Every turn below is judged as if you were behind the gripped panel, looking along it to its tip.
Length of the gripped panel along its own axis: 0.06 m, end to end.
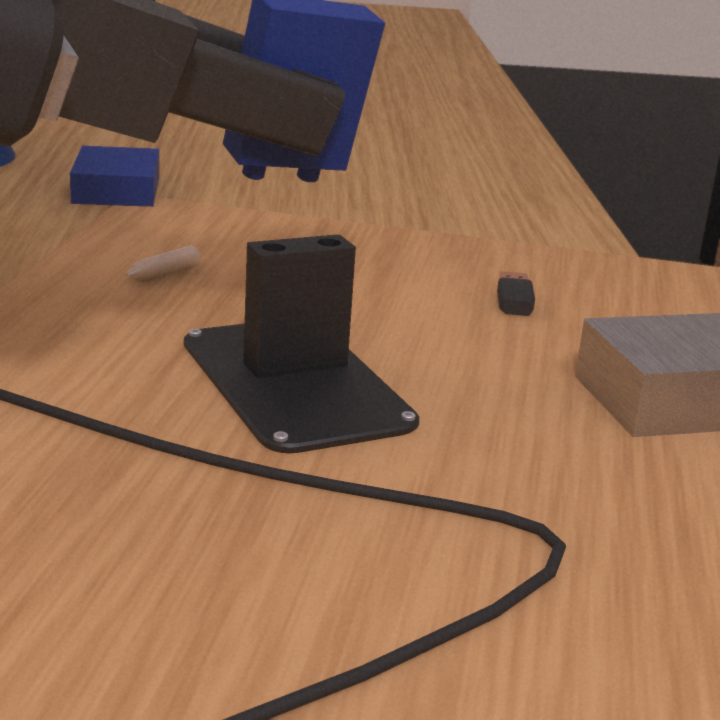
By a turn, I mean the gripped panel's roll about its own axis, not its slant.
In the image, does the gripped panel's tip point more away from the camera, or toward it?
away
